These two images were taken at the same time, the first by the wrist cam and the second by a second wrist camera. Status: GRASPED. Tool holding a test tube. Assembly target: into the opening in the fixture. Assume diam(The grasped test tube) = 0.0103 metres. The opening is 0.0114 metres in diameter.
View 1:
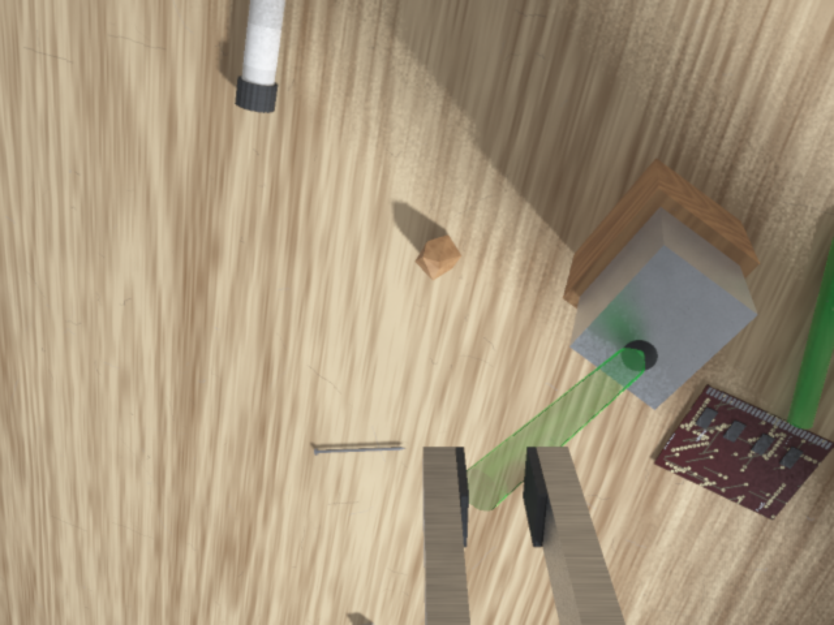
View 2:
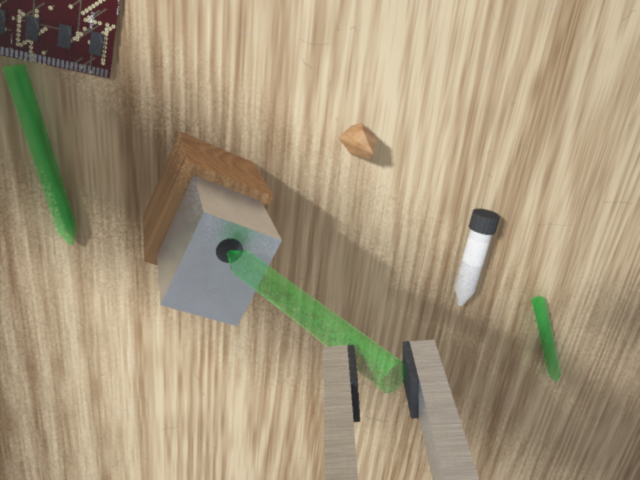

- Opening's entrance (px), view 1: (639, 355)
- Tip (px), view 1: (640, 354)
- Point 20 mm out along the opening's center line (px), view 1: (639, 385)
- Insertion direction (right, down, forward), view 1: [0.28, -0.39, 0.88]
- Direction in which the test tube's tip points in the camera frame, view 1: [0.61, -0.28, 0.74]
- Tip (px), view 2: (229, 253)
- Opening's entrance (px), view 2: (229, 250)
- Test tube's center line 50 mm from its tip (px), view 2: (301, 307)
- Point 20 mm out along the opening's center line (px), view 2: (237, 274)
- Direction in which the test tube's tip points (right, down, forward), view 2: [-0.62, -0.37, 0.70]
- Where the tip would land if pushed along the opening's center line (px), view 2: (229, 252)
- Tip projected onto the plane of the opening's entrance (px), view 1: (640, 353)
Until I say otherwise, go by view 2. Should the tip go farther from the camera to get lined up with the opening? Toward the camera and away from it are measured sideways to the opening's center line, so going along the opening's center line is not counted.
No
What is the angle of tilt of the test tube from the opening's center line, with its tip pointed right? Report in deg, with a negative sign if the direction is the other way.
-21
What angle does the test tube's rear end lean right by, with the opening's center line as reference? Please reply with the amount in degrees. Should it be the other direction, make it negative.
21
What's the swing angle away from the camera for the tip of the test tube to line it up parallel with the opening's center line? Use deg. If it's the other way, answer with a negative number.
6
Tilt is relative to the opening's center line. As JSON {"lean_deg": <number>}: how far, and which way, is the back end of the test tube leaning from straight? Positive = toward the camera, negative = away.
{"lean_deg": -6}
